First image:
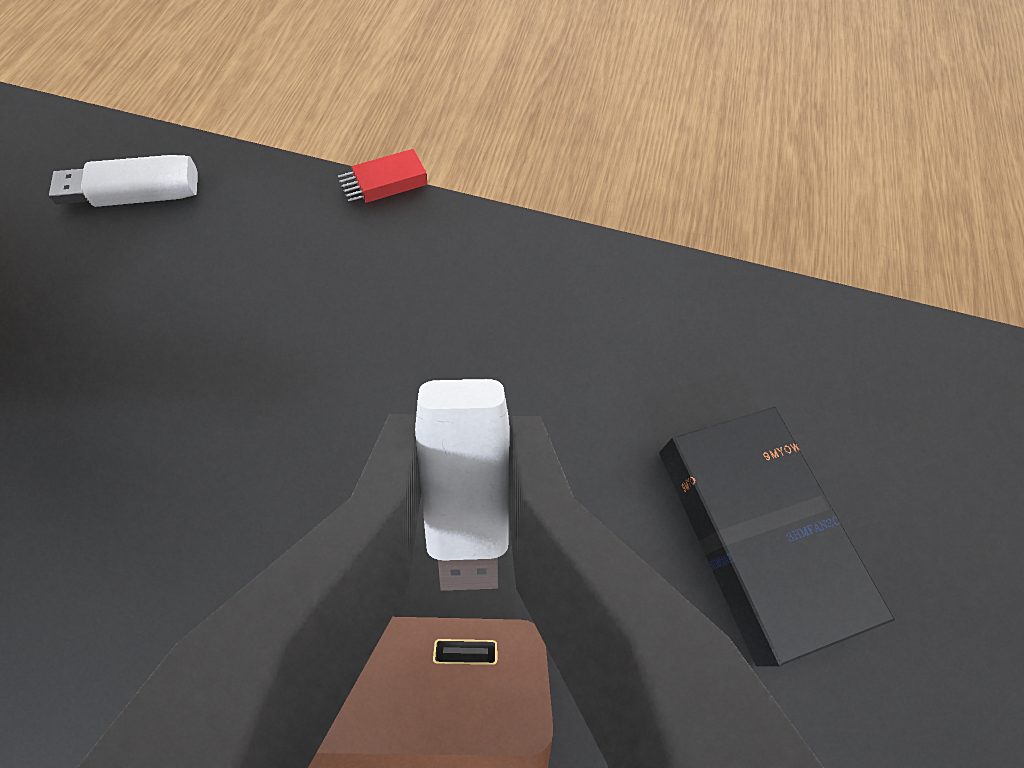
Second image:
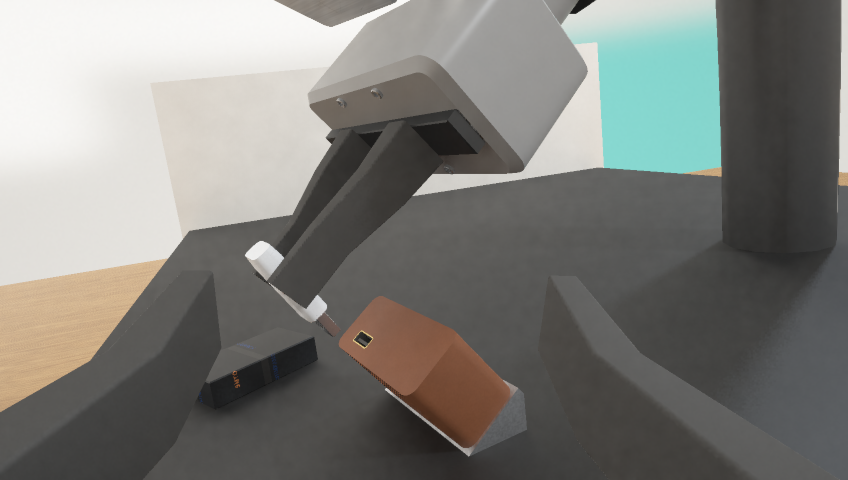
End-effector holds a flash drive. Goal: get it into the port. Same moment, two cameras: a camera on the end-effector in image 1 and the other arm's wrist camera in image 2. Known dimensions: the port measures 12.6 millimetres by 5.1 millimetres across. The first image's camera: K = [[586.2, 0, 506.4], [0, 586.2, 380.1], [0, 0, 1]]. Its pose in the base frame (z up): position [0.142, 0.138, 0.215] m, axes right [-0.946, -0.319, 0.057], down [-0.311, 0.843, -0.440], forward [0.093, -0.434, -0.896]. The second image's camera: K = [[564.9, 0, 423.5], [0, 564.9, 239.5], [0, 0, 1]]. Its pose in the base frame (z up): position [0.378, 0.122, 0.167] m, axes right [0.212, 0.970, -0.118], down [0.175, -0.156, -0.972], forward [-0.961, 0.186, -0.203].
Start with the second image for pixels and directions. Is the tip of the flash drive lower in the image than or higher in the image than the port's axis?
Lower

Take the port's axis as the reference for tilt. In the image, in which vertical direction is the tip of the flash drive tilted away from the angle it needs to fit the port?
Down

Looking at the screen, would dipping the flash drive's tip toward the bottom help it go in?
No

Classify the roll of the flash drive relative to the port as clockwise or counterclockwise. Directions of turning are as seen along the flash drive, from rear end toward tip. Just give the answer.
Counterclockwise

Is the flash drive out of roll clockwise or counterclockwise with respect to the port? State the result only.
Counterclockwise

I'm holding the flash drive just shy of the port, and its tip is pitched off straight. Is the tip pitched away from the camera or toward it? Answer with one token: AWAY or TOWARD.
AWAY

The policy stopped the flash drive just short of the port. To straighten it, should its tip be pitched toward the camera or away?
Its tip should be pitched toward the camera.
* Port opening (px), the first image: (465, 651)
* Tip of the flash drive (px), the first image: (469, 581)
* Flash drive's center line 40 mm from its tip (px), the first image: (462, 429)
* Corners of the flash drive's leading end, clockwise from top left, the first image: (441, 573), (497, 571), (498, 589), (440, 591)
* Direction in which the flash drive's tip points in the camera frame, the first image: [-0.01, 0.85, 0.53]
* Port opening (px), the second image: (363, 339)
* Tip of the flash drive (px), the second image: (331, 329)
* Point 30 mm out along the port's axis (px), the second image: (315, 296)
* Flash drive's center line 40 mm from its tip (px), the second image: (269, 263)
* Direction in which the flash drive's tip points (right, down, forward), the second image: [0.52, 0.72, 0.46]
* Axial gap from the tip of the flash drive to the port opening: 14 mm
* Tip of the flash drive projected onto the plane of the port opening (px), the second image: (354, 349)
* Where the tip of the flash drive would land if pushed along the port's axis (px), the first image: (467, 628)
